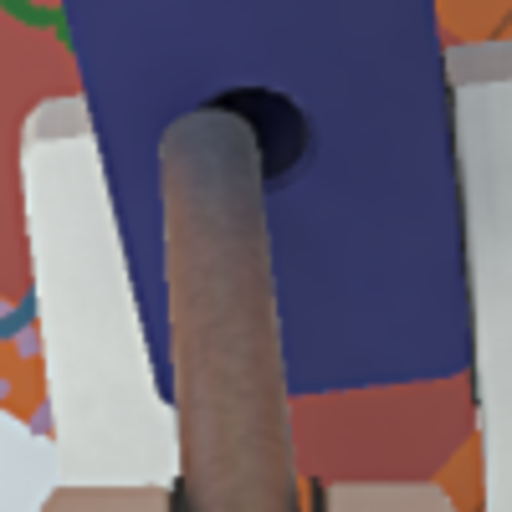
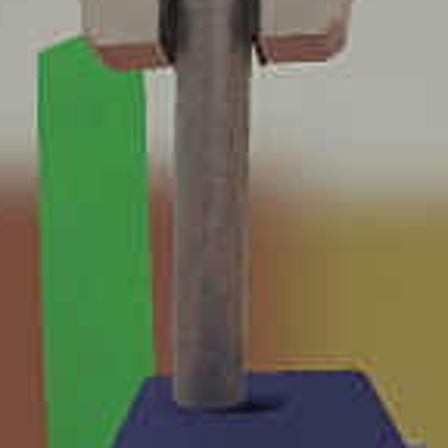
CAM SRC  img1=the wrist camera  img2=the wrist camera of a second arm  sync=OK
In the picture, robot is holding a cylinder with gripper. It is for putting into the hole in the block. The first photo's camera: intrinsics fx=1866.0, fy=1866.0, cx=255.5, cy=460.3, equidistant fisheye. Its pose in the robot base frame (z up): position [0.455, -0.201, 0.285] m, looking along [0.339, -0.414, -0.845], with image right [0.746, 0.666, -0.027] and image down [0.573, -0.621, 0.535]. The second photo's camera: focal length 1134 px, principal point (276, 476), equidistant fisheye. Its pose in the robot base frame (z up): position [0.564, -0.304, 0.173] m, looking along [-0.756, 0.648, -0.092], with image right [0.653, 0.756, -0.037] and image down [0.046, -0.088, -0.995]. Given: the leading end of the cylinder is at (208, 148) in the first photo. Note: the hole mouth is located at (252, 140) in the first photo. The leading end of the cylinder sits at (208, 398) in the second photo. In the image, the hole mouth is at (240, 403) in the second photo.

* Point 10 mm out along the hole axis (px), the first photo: (253, 227)
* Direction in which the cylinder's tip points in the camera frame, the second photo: [-0.03, 0.92, 0.38]
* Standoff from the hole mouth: 0.5 mm
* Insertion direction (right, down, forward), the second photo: [0.02, 0.96, 0.27]
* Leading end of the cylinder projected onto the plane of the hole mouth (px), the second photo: (208, 403)
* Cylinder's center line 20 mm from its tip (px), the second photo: (211, 179)
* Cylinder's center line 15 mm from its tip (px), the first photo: (222, 304)
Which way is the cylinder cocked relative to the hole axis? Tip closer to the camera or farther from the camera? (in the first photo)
Closer
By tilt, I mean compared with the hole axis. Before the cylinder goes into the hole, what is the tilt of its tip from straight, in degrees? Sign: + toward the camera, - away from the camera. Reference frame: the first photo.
+6°
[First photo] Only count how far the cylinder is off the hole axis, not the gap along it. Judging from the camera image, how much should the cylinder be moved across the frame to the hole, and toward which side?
2.9 mm toward the right
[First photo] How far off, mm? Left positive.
2.9 mm
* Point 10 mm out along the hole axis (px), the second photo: (237, 293)
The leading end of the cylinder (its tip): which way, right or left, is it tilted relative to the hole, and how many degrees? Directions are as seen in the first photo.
Left, 4°
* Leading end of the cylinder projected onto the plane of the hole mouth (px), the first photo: (208, 143)
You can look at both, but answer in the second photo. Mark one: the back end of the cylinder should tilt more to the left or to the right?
left
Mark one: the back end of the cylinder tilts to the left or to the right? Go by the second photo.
right
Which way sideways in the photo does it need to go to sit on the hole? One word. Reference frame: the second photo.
right
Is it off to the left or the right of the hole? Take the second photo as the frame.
left
